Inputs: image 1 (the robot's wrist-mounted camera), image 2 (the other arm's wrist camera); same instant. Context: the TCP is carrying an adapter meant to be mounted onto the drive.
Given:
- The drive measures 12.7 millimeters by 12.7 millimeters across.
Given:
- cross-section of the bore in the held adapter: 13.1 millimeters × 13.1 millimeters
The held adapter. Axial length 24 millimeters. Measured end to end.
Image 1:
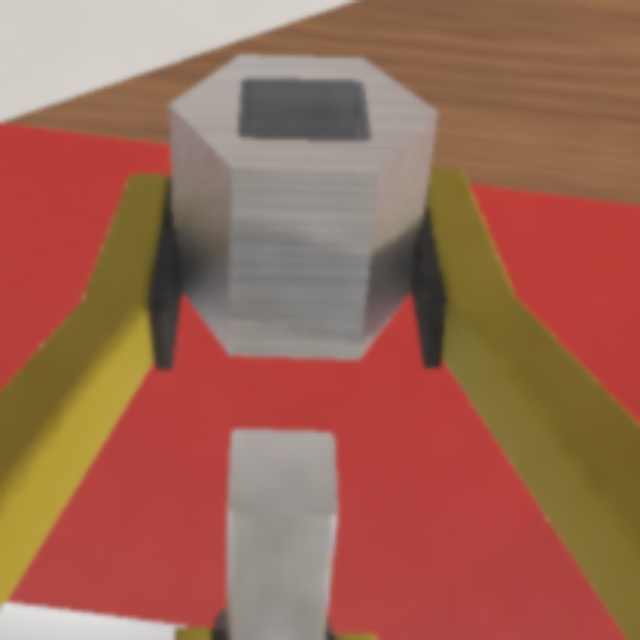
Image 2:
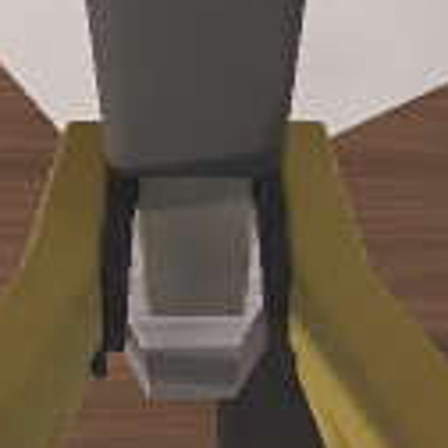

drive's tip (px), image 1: [282, 470]
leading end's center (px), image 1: [293, 288]
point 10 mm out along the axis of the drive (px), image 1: [286, 411]
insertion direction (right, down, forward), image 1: [-0.01, 0.82, 0.58]
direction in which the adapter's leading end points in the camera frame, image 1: [-0.01, 0.82, 0.57]
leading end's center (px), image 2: [192, 271]
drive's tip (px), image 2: [195, 270]
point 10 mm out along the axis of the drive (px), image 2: [195, 300]
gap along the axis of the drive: 20.6 mm
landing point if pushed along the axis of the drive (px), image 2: [191, 206]
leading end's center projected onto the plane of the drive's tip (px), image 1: [286, 414]
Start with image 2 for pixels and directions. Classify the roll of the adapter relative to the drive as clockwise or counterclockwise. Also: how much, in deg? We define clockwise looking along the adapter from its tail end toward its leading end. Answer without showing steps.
0.0°
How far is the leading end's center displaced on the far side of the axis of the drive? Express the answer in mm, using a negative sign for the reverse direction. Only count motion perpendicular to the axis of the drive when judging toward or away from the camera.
9.1
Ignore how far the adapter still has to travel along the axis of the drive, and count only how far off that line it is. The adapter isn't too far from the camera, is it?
Yes, it is.
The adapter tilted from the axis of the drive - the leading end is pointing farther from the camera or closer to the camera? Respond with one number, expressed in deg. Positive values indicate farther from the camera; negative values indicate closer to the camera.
-0.5
